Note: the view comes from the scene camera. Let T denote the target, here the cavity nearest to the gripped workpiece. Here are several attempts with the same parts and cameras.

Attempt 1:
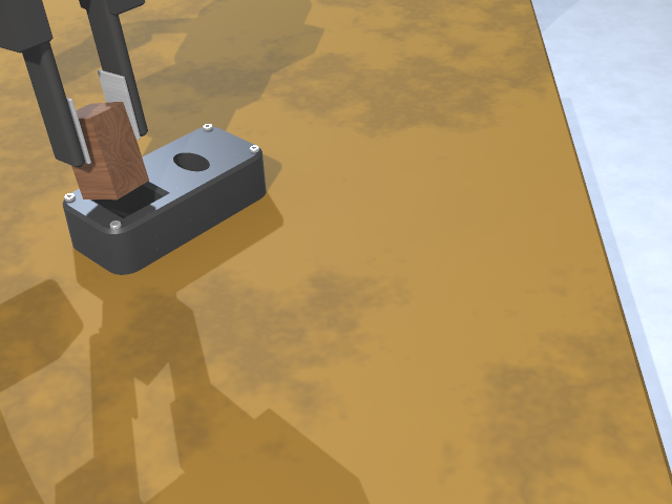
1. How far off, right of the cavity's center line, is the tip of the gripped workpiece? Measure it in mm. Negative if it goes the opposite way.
-4.7
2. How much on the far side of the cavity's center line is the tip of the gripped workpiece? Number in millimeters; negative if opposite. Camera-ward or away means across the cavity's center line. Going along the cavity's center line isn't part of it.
-3.9
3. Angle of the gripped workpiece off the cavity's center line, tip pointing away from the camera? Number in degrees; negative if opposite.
-15.3
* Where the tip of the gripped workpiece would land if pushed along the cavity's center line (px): [118, 201]

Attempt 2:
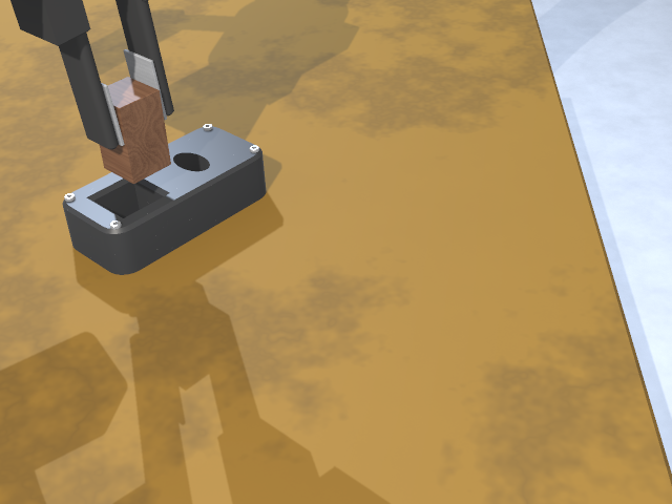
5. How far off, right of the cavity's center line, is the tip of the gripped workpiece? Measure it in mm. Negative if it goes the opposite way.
6.7
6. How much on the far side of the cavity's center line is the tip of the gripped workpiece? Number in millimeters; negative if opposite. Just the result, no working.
3.8
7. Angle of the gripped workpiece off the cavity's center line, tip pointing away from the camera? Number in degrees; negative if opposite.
0.0
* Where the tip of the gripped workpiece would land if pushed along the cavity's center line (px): [141, 188]

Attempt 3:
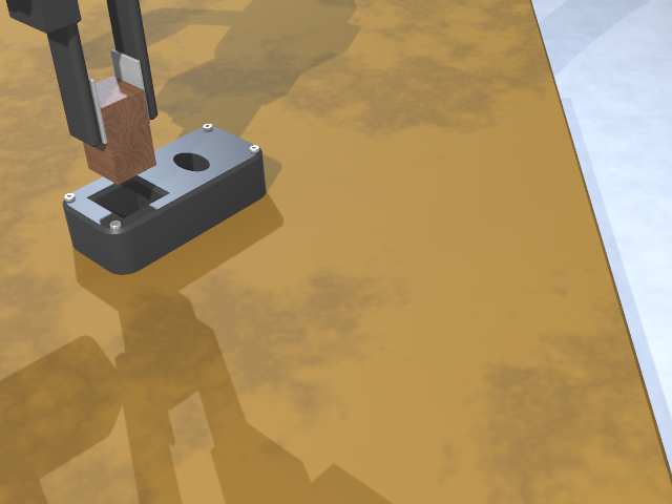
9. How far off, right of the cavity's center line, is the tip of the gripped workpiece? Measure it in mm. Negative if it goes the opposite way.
0.0
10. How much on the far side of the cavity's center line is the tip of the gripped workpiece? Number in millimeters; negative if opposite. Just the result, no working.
0.0
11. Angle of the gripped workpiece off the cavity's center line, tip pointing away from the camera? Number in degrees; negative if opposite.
0.0
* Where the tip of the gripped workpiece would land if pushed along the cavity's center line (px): [128, 195]

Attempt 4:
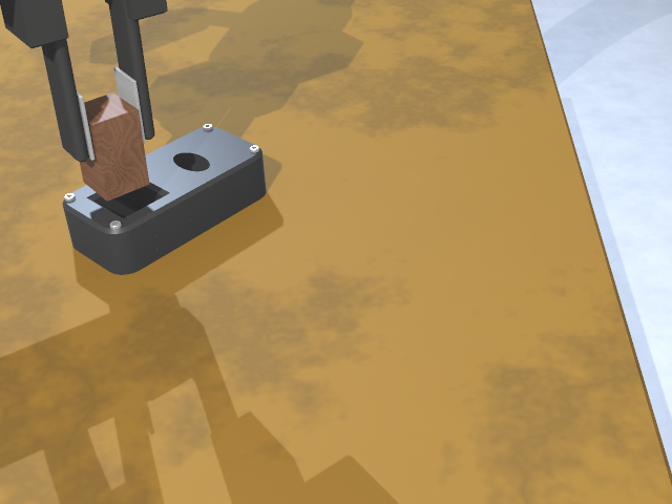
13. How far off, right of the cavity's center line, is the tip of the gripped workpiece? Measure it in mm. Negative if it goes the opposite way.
-4.1
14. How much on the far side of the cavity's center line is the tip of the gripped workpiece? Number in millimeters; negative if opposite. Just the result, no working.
-2.6
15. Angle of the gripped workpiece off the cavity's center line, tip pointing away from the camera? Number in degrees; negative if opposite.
-0.7
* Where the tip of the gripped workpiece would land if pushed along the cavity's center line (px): [119, 199]

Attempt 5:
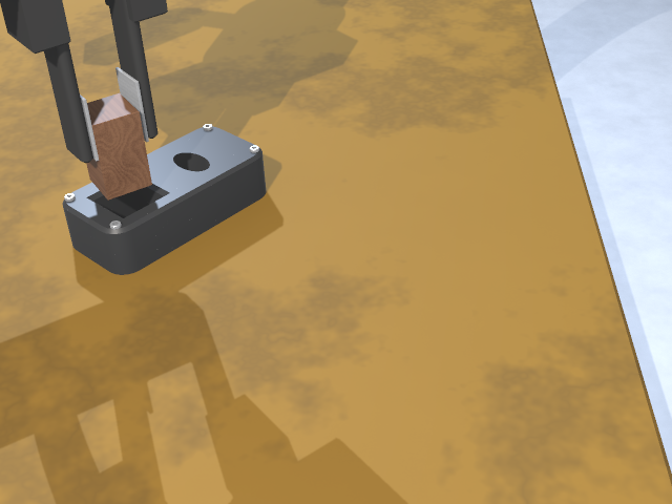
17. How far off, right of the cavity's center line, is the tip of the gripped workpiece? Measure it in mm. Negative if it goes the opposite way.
-2.1
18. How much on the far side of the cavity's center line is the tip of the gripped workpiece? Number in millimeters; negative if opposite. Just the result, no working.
3.2
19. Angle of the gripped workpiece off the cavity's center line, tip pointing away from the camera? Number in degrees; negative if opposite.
0.0
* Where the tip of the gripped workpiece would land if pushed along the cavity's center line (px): [123, 192]

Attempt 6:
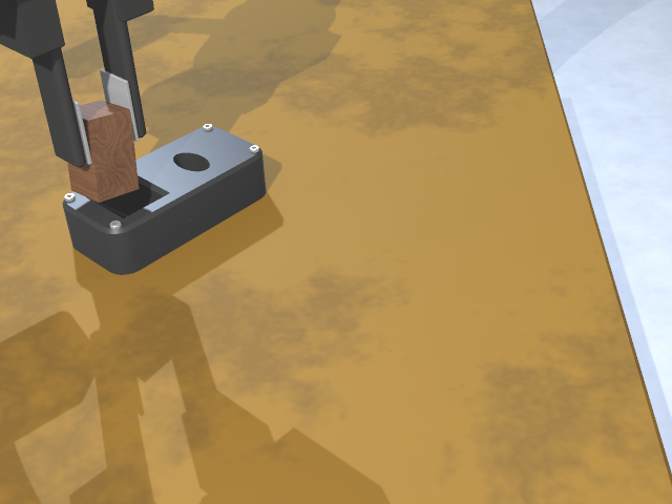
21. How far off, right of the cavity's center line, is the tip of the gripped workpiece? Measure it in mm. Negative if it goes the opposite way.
-9.7
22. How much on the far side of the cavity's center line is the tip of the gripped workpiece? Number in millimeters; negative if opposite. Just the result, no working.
-0.4
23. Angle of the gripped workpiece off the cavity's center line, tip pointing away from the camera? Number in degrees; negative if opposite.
-10.1
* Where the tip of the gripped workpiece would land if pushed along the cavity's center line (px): [107, 199]

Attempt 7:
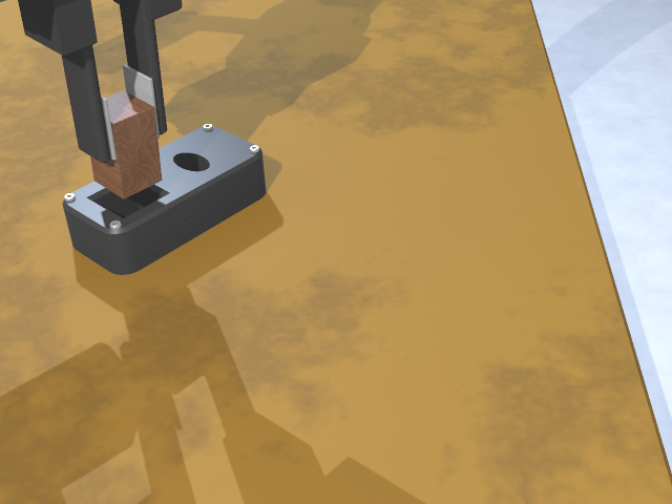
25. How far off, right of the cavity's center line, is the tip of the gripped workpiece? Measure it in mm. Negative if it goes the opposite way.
1.2
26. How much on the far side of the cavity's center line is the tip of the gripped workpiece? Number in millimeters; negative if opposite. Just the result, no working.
-1.6
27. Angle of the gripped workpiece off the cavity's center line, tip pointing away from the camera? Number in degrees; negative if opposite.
1.1
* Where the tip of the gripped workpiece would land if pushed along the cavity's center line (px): [131, 196]

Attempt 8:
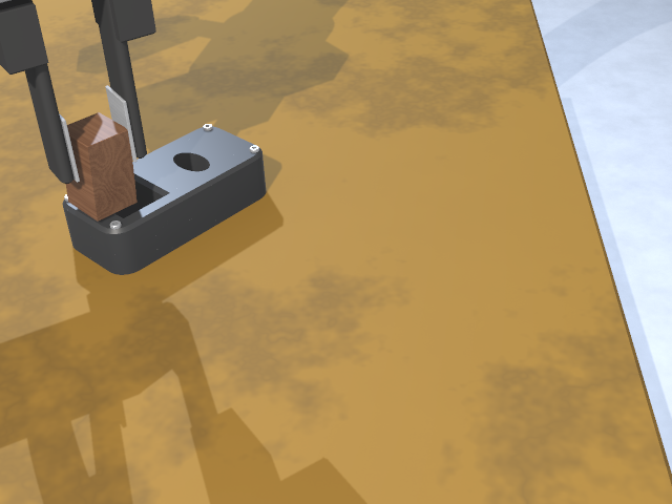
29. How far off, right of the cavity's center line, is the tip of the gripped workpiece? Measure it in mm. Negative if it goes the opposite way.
-11.8
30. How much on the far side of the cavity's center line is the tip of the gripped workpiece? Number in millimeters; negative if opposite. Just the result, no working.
-5.3
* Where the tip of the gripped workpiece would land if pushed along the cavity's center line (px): [103, 206]
